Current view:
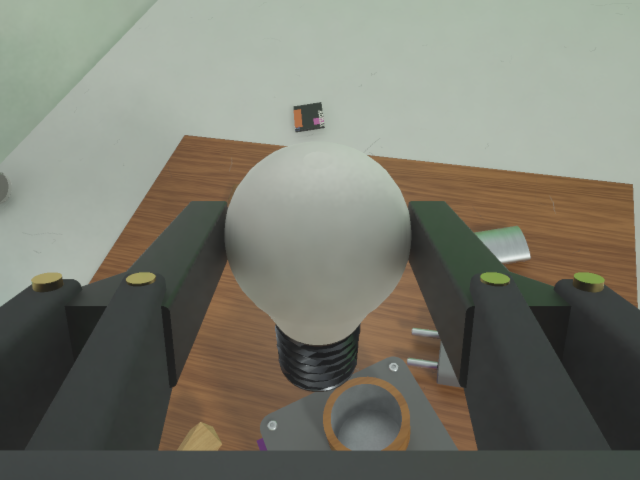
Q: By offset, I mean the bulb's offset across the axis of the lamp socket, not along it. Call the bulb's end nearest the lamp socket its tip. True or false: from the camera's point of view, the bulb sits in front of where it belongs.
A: False
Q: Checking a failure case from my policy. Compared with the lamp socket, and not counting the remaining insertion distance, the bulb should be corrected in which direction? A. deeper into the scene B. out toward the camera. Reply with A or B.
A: B
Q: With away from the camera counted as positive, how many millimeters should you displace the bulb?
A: -4.2 mm
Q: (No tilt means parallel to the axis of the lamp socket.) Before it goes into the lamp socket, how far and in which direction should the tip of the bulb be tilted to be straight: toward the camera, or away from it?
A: 5° away from the camera
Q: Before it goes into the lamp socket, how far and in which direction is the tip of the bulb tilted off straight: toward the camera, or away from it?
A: 5° toward the camera
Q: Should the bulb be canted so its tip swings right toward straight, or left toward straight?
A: Right
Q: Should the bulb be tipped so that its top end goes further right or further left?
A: left
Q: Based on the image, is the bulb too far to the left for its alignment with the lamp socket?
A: Yes
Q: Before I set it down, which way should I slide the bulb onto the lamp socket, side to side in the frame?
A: Right
